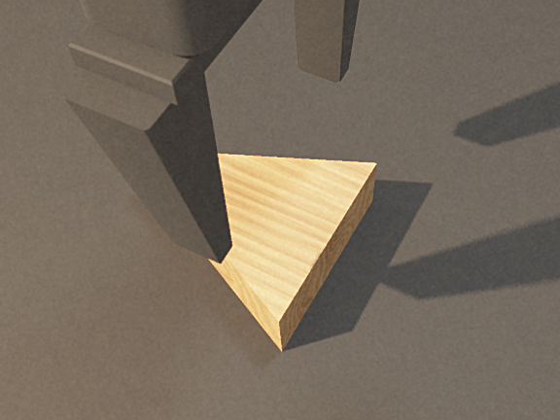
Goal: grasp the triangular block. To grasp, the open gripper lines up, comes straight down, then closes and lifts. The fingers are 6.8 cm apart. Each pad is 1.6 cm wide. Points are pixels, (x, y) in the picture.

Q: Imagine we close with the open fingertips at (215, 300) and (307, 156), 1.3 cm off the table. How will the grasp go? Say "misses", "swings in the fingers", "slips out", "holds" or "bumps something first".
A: holds
